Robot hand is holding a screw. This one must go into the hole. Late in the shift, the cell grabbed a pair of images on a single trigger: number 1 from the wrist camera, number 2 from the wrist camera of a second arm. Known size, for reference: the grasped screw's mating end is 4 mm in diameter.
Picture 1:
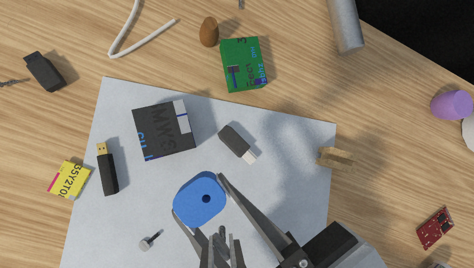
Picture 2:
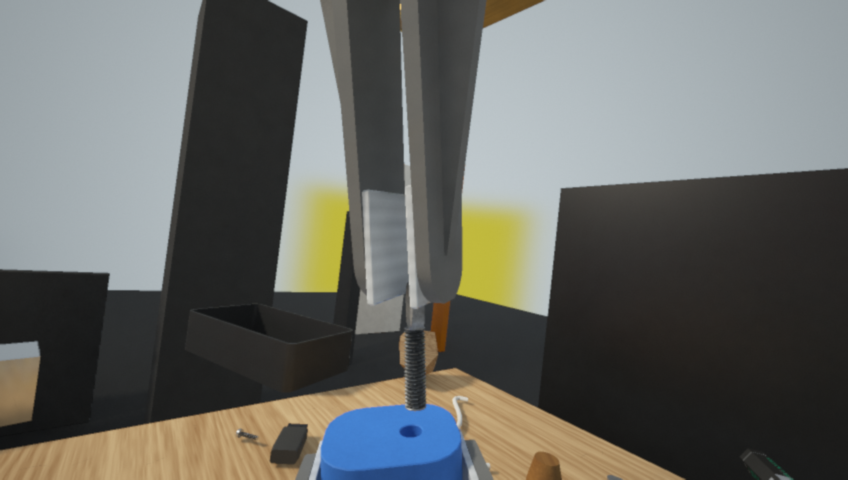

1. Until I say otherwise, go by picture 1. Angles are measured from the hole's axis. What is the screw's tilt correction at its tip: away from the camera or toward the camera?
The tip needs 5° toward the camera.

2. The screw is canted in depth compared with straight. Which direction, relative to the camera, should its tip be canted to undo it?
Toward the camera

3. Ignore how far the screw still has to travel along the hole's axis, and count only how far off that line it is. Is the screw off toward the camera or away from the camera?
away from the camera

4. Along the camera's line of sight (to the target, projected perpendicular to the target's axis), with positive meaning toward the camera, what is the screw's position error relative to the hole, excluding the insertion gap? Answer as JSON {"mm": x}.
{"mm": -12}

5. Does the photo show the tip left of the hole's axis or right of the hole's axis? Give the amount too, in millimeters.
9 mm right

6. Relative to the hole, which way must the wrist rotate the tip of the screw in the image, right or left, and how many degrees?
Left, 3 degrees
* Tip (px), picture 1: [221, 229]
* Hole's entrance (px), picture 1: [206, 198]
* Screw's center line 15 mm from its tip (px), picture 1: [221, 242]
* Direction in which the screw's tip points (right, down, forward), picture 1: [-0.06, 0.07, 1.00]
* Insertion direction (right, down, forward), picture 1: [-0.11, -0.03, 0.99]
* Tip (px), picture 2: [415, 407]
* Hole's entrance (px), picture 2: [411, 430]
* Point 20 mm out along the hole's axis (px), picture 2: [408, 340]
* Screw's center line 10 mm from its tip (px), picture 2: [414, 350]
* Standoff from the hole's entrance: 12 mm
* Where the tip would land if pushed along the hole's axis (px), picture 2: [417, 475]
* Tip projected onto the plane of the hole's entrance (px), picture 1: [221, 218]
